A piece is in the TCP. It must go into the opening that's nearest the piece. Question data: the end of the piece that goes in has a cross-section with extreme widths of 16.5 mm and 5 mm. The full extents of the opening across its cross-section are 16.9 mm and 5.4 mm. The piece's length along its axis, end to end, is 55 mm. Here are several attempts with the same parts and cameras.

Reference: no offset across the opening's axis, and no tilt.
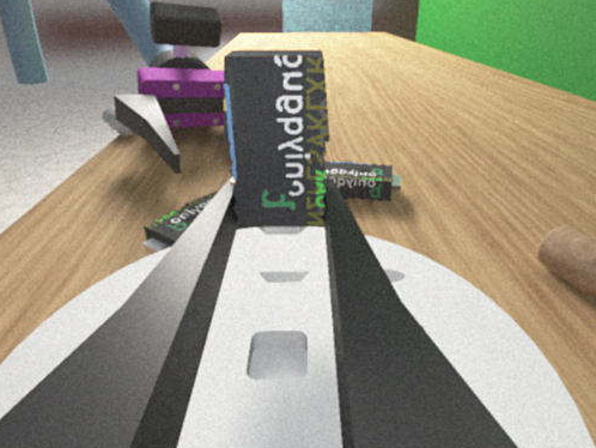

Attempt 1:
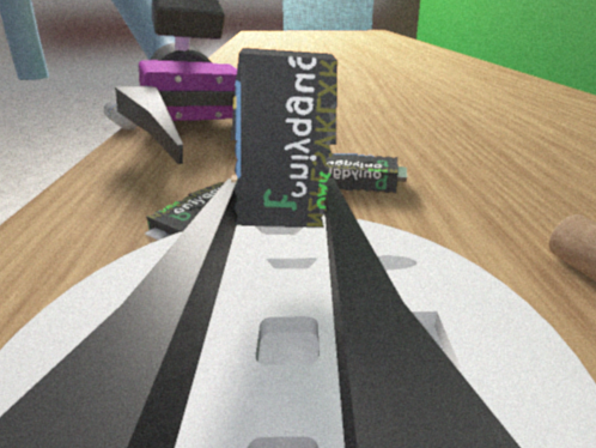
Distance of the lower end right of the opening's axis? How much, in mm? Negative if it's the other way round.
-3.8
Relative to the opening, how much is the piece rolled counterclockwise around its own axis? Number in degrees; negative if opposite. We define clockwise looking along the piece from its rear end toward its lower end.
+3
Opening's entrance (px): [291, 263]
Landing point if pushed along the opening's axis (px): [280, 261]
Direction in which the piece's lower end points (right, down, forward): [-0.08, 0.91, 0.41]

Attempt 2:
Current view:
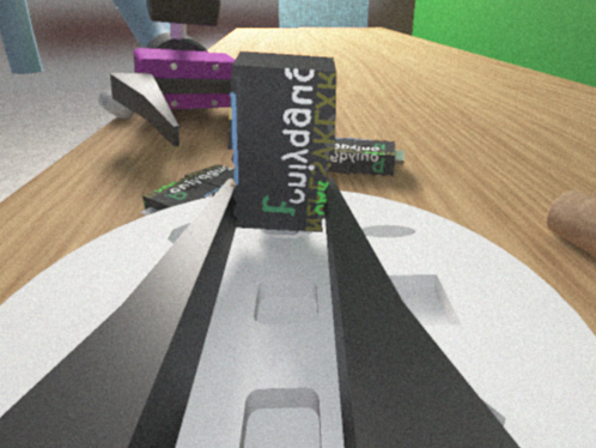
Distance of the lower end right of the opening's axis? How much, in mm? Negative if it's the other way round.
-3.3
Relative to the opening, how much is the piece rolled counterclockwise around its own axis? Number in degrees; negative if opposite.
-1
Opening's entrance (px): [289, 232]
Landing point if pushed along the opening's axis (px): [279, 233]
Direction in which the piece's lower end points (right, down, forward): [-0.07, 0.85, 0.53]

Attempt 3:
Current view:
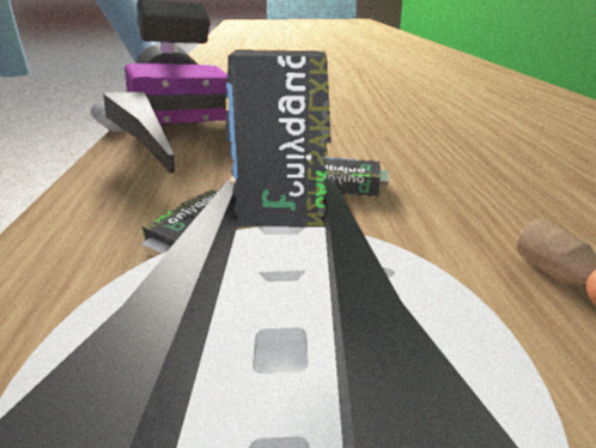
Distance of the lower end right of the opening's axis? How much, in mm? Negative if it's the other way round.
+0.3
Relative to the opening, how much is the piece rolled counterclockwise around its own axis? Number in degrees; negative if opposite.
-2
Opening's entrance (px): [282, 276]
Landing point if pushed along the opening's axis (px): [283, 288]
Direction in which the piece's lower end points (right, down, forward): [-0.02, 0.91, 0.41]
